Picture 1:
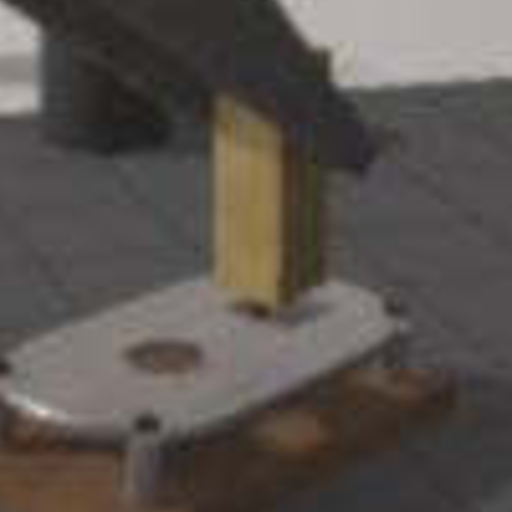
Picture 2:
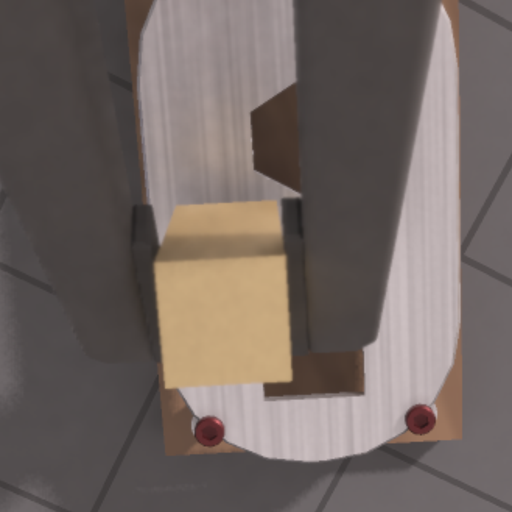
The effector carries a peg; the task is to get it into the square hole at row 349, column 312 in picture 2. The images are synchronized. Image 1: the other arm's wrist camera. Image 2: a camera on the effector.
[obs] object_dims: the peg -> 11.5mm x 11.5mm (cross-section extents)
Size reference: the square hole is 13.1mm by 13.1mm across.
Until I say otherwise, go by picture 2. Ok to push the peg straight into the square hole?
Not yet. Shift the peg 10 mm right and 14 mm toward the bottom of the picture. Then slide it straight in.
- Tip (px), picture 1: (270, 286)
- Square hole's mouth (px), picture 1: (282, 308)
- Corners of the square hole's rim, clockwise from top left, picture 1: (221, 308), (275, 286), (342, 307), (289, 330)
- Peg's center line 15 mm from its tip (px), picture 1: (272, 185)
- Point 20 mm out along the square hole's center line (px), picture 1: (287, 182)
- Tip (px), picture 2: (229, 252)
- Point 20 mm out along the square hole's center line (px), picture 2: (318, 397)
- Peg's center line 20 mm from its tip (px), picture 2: (227, 288)
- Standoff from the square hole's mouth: 10 mm
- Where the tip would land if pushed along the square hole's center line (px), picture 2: (231, 237)
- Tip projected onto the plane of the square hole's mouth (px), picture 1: (268, 351)
